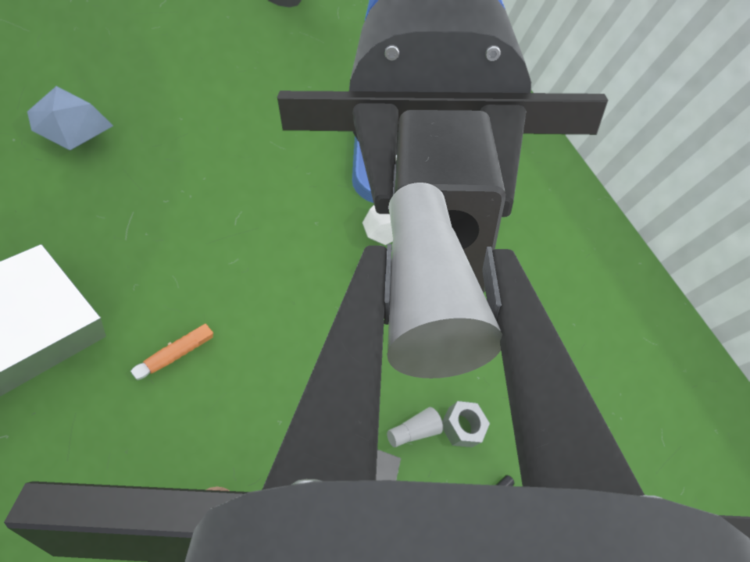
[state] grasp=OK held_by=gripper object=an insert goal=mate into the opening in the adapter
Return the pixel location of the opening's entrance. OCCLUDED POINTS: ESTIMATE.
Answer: (451, 231)
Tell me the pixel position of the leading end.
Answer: (416, 203)
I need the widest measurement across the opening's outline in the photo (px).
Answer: 55 px
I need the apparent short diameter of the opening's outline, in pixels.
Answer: 41 px
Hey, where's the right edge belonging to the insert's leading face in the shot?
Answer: (442, 199)
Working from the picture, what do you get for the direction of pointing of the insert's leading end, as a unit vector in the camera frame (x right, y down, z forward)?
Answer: [-0.08, -0.78, 0.62]
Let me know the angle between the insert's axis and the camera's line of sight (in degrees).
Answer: 44°
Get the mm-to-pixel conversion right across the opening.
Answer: 3.9
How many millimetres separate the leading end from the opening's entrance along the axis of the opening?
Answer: 1 mm
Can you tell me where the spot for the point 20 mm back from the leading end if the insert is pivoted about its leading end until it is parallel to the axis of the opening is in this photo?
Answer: (416, 259)
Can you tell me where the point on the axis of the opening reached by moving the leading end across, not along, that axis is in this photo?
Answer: (451, 235)
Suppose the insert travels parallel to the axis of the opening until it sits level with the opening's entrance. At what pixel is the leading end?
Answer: (416, 200)
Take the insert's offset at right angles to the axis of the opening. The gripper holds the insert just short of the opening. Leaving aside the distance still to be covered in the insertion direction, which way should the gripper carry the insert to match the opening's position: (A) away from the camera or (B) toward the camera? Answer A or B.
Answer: A
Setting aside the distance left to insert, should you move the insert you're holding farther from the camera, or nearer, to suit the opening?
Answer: Farther
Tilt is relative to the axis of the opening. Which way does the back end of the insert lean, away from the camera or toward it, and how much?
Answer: Away from the camera, 7 degrees.
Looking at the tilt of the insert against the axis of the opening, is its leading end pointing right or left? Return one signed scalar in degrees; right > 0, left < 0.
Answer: -8
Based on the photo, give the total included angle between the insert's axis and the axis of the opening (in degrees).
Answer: 10°
